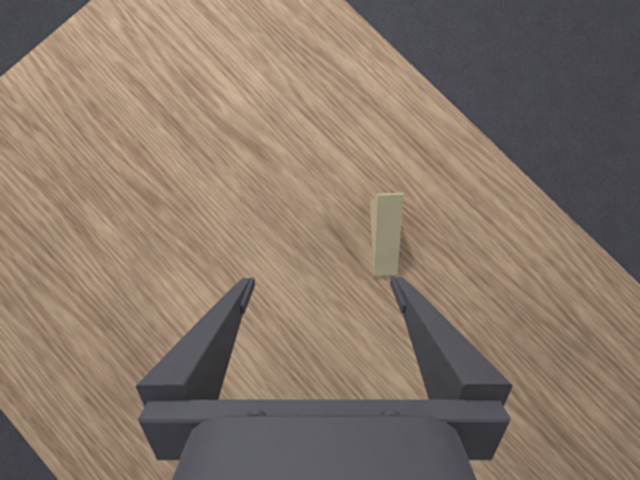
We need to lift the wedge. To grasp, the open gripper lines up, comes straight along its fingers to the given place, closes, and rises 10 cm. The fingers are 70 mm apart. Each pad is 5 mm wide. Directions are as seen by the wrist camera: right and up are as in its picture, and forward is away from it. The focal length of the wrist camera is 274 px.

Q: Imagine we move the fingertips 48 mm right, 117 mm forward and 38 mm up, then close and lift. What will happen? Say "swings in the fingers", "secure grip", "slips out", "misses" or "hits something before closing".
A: secure grip

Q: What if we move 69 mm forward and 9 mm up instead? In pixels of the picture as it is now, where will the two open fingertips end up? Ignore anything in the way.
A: [276, 255] and [367, 255]

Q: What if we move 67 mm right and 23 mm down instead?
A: [383, 325] and [518, 324]
